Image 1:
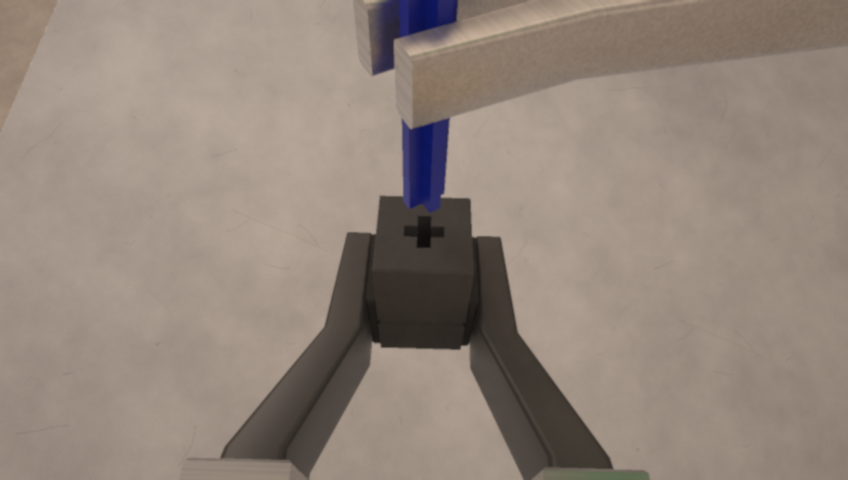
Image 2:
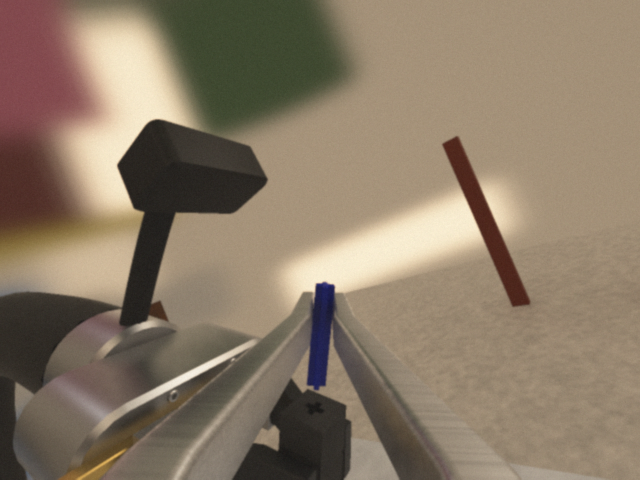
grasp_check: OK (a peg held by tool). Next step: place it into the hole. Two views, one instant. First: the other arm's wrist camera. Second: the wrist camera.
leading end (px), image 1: [423, 199]
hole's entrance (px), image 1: [424, 231]
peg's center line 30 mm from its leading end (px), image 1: [428, 39]
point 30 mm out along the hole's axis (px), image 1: [428, 101]
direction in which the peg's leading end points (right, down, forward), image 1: [-0.02, 0.63, 0.77]
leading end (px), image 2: [316, 385]
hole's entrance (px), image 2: [314, 408]
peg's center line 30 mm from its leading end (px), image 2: [323, 308]
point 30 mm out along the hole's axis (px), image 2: [318, 332]
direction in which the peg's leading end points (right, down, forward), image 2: [-0.09, 0.99, 0.12]
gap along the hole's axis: 9.0 mm
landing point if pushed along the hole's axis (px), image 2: [314, 407]
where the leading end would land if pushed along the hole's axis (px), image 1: [423, 231]
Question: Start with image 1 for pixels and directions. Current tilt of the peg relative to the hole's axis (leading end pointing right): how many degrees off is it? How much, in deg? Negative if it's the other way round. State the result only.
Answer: 0
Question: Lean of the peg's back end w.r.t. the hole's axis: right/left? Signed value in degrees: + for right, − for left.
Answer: 0
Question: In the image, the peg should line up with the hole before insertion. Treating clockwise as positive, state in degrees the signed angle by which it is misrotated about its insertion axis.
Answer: -33°
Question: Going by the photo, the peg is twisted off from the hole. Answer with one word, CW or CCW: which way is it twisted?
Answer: CCW
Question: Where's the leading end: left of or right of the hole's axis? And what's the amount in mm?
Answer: left, 0.2 mm
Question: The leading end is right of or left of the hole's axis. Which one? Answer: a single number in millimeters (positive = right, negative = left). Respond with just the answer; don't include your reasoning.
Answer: -0.2
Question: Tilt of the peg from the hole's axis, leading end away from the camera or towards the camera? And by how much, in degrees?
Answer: towards, 2°
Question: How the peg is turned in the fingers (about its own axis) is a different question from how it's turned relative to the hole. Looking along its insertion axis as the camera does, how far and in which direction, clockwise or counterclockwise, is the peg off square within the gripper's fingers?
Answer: It's 3° counterclockwise off square in the fingers.
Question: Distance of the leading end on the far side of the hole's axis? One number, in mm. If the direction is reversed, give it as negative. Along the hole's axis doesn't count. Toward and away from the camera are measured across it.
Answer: 0.0
